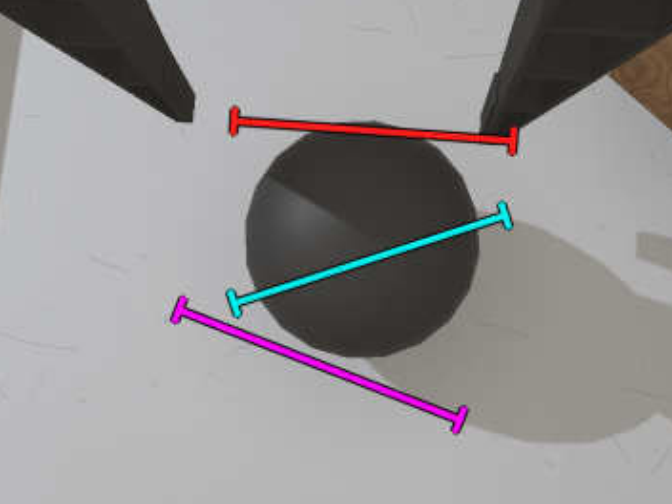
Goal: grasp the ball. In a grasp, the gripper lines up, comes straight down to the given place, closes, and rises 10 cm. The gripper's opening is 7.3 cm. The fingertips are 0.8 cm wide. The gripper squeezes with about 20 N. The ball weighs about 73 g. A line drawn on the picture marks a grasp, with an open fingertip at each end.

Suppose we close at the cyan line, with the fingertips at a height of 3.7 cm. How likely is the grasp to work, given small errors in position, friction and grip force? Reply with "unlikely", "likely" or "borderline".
likely
